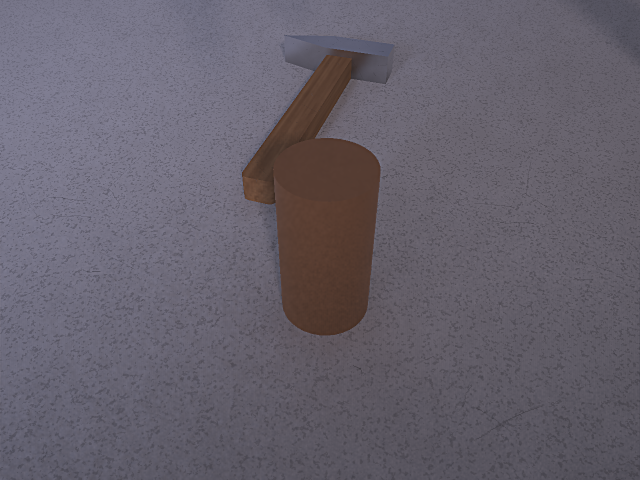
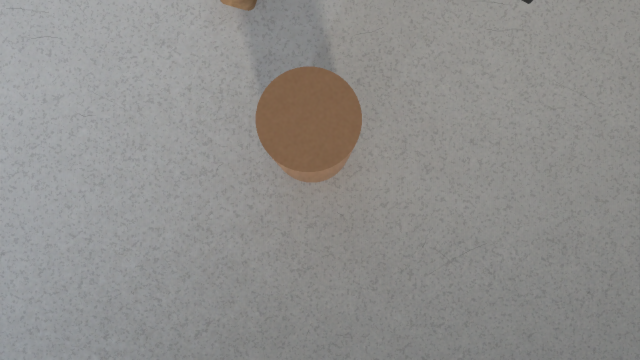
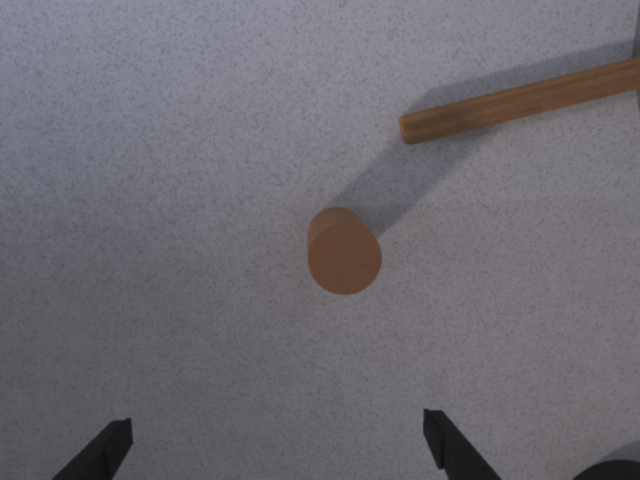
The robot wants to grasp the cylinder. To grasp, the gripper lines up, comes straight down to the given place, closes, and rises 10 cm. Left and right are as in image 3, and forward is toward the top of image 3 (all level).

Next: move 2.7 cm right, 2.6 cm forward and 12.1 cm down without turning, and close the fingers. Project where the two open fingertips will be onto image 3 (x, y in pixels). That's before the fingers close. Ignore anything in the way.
(254, 265) and (426, 261)

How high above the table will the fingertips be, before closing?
7.0 cm

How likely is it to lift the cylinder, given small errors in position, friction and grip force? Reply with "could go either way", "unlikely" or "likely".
likely
